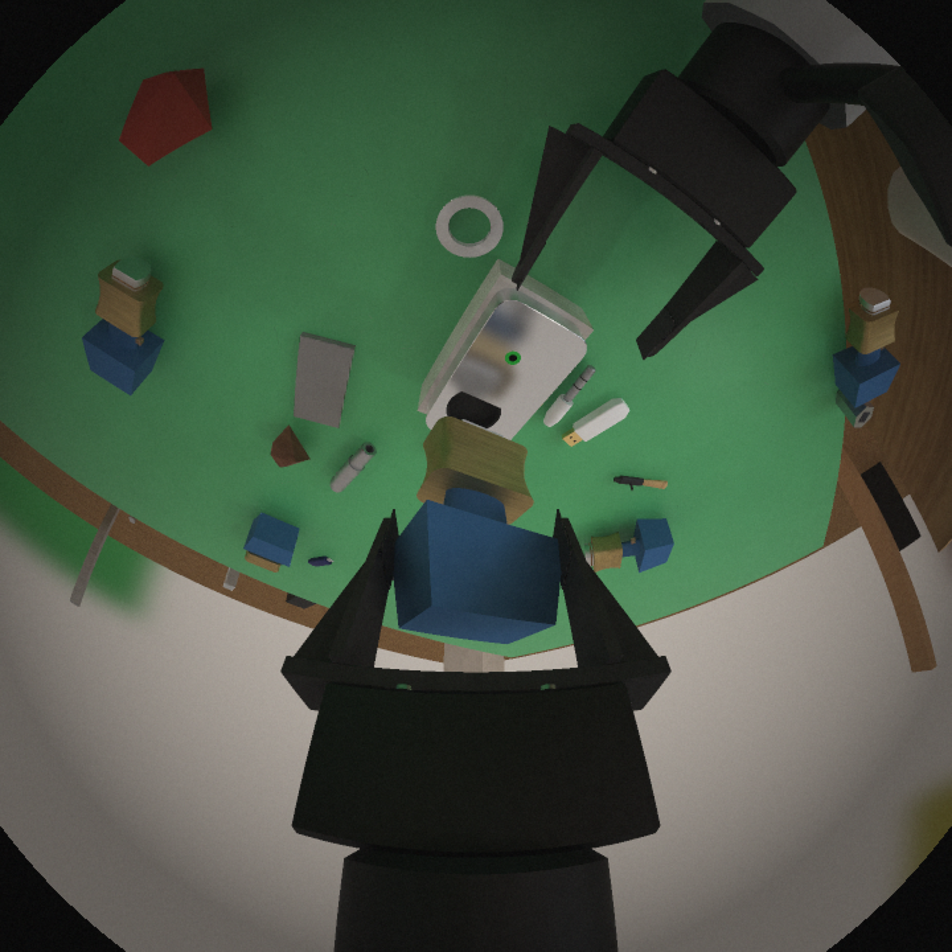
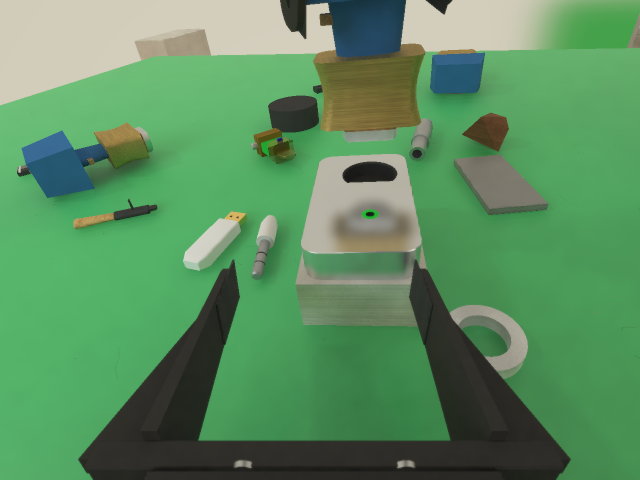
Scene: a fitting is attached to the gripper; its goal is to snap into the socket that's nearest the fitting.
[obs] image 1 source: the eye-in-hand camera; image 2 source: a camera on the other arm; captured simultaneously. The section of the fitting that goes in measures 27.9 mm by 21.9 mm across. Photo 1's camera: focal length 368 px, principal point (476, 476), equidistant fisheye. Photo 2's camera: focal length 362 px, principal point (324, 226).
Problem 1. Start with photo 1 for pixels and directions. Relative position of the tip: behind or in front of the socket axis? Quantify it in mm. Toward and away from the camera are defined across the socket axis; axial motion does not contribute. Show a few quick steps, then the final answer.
Photo 1: tip at (475, 437), socket at (473, 411)
Photo 2: tip at (370, 135), socket at (369, 173)
Let g be the gap along the axis, d the offset away from photo 1's camera, and s the offset to the right in photo 1
s ≈ 1.1 mm
In photo 1 it looks 12.7 mm out along the axis: 0.65 g + 0.76 d = 12.7
In photo 2 it looks 19.4 mm out along the axis: 0.88 g + 0.41 d - 0.23 s = 19.4
Solving: g = 24.2 mm, d = -4.0 mm
Answer: 4.0 mm in front
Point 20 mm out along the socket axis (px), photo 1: (473, 436)
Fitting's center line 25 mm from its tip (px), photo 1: (475, 475)
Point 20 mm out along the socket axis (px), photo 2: (368, 139)
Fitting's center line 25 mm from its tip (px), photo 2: (368, 84)
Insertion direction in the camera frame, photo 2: [0.09, 0.80, 0.59]
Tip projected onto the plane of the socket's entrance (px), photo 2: (370, 176)
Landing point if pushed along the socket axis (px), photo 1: (475, 406)
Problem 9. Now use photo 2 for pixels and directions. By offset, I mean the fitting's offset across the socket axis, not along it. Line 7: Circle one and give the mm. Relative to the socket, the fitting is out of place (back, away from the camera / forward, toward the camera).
Forward, toward the camera, 3.6 mm
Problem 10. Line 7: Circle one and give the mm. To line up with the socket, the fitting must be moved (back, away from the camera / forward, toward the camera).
Back, away from the camera, 3.6 mm
